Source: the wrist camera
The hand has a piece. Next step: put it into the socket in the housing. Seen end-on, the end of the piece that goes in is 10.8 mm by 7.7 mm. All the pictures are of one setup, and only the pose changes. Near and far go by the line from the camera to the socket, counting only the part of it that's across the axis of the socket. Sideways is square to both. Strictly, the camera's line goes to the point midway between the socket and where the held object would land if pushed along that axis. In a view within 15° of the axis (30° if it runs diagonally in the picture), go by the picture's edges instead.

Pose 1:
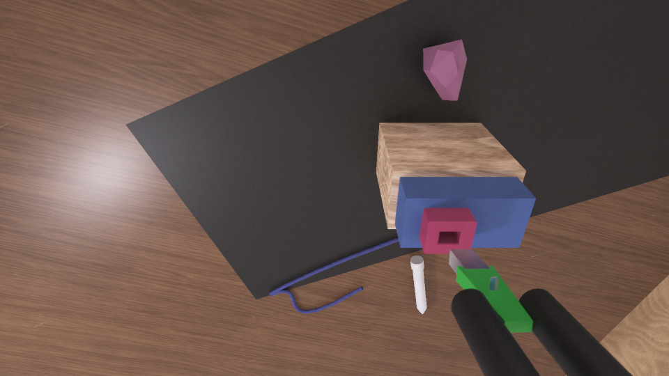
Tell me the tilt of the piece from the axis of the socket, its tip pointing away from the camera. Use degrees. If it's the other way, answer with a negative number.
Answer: 15.3
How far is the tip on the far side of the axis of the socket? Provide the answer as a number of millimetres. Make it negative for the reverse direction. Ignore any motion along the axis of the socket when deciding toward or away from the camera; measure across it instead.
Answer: 2
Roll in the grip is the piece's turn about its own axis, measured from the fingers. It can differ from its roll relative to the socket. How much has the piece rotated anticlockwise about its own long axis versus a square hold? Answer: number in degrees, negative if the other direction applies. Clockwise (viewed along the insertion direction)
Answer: 0.1
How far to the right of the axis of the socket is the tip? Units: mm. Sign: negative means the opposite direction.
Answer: 1

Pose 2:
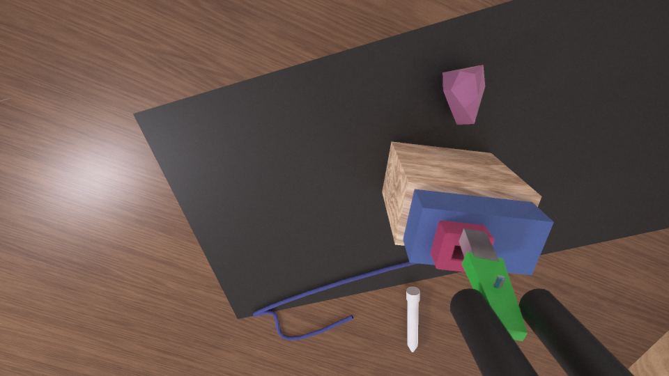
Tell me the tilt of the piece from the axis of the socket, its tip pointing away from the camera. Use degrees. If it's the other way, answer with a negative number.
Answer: -1.1
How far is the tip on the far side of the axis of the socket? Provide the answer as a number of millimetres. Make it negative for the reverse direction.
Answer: -8
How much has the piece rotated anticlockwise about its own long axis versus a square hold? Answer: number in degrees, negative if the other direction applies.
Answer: -9.1
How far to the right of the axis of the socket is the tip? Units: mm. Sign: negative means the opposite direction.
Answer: 7

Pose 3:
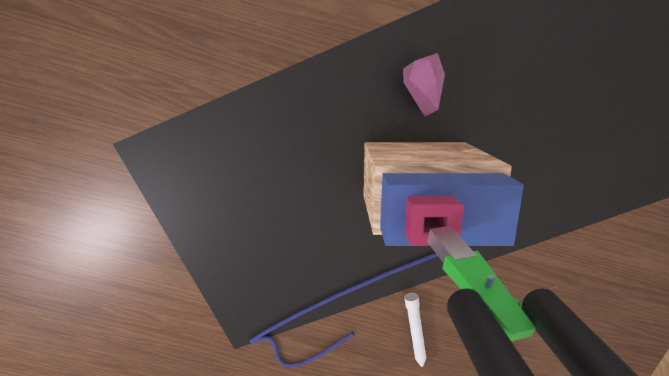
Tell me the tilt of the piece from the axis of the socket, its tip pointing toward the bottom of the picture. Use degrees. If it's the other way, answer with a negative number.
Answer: -14.5
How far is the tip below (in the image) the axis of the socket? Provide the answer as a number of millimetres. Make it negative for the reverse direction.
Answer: 2
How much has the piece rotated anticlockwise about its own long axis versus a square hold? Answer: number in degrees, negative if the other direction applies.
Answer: -2.2

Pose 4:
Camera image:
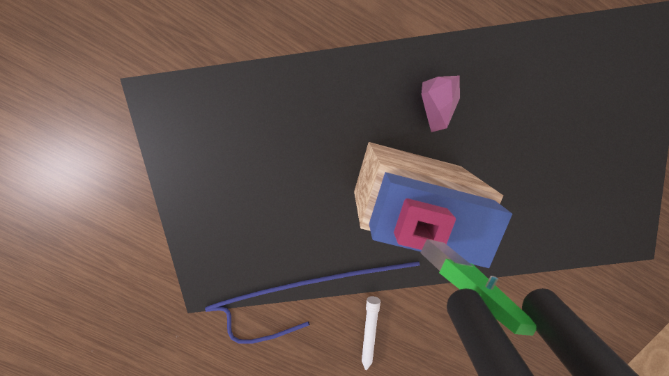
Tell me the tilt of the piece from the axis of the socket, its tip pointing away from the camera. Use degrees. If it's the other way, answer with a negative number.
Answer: -15.1
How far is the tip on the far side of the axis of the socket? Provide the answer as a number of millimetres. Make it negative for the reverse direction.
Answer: 3
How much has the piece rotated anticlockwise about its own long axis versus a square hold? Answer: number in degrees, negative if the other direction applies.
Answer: -21.9
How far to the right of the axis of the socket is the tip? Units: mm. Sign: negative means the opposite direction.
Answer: -2

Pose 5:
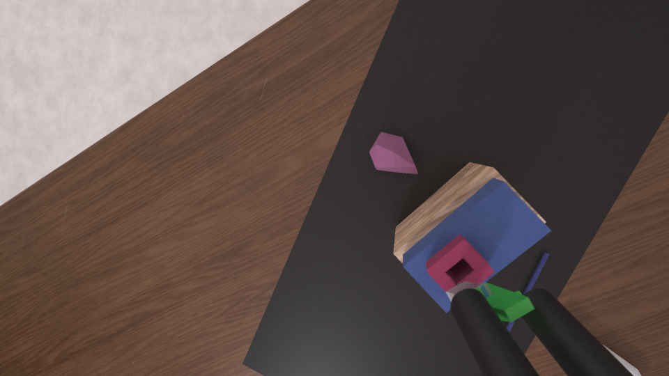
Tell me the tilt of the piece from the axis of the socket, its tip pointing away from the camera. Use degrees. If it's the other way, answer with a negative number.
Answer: 11.7
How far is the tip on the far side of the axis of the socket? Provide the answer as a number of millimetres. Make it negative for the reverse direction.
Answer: 9
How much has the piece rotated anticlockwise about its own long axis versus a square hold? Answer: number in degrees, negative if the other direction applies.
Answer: 26.8
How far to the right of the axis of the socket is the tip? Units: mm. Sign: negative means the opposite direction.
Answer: -5

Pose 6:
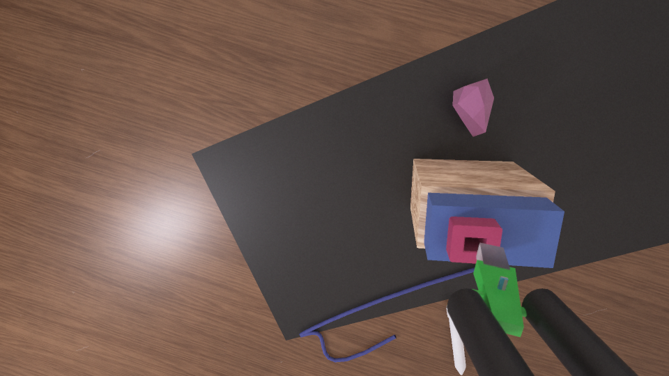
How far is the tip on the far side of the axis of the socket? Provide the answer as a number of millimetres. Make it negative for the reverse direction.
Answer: -2
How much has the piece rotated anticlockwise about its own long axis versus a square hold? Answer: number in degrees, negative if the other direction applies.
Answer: -6.1
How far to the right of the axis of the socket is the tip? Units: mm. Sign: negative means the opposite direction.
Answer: 5

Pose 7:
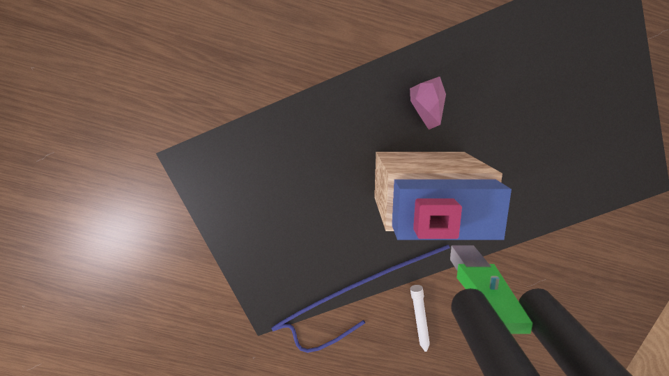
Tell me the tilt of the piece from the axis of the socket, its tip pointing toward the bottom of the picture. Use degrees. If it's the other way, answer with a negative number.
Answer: 0.0
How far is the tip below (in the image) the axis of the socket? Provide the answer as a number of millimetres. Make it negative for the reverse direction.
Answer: 0
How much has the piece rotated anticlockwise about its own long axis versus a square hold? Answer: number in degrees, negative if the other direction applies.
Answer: 0.0
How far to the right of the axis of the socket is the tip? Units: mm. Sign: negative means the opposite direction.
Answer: 0

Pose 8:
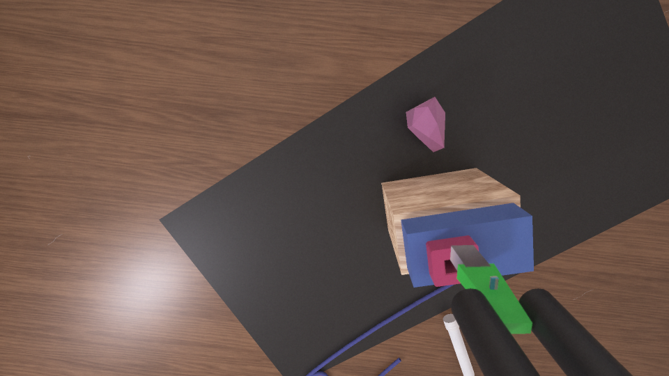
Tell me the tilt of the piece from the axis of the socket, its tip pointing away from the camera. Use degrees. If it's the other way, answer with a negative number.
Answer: -1.7
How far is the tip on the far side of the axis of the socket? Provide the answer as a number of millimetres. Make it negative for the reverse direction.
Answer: -13
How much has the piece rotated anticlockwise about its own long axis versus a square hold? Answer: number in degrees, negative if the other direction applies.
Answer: 1.6
